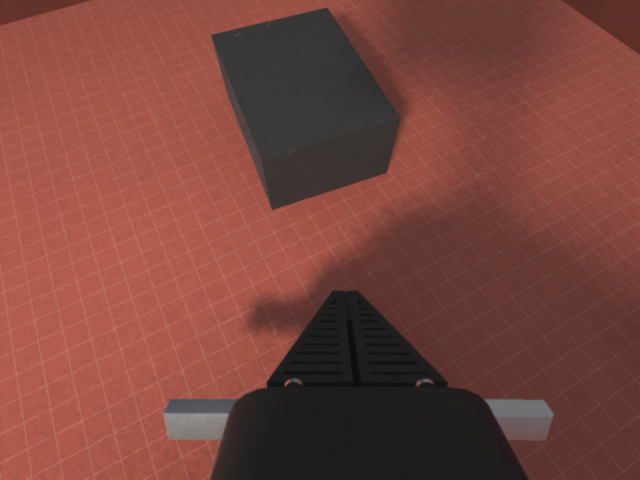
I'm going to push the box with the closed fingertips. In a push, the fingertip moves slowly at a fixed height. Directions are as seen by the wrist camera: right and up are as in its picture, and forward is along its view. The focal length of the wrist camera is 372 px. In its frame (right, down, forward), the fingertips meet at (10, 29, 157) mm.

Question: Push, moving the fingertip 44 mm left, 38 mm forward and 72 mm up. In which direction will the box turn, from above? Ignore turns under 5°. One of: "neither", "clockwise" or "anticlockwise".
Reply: clockwise

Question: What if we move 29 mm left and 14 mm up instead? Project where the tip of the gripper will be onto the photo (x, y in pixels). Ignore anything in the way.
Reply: (275, 275)

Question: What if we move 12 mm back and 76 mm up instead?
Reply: (346, 119)
